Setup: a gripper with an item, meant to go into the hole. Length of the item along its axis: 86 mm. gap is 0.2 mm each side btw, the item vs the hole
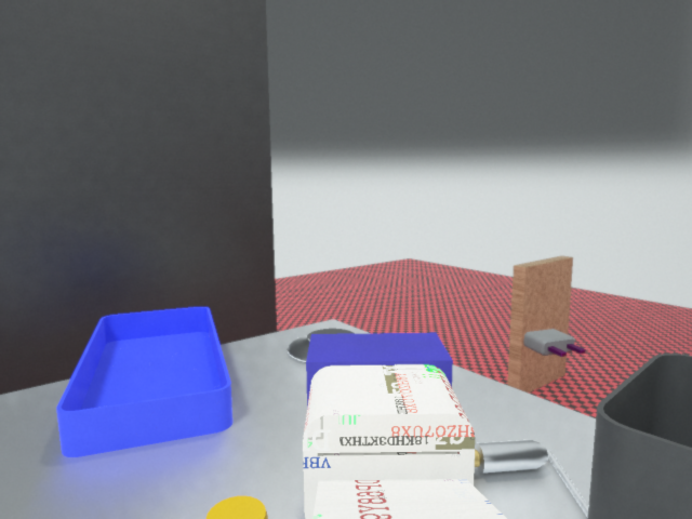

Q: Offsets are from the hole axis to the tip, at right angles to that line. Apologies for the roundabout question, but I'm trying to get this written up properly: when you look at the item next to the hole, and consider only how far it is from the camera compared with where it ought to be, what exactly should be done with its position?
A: Move it closer to the camera
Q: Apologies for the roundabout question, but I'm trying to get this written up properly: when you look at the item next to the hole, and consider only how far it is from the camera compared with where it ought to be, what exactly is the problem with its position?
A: It's too far from the camera
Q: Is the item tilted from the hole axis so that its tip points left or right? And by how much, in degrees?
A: 3.9 deg left
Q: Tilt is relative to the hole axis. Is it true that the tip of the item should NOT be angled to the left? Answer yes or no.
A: yes
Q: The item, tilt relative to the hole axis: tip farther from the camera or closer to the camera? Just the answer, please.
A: Farther
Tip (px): (392, 480)
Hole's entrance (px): (388, 453)
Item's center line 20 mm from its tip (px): (399, 496)
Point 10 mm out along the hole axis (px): (391, 469)
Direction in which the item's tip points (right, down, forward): [-0.02, 0.19, 0.98]
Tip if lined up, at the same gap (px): (390, 466)
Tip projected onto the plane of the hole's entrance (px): (390, 467)
